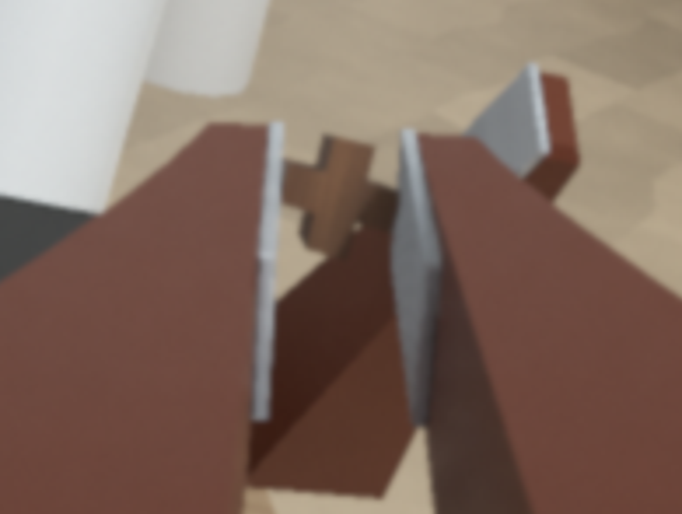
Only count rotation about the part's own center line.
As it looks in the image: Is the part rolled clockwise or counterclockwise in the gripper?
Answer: clockwise
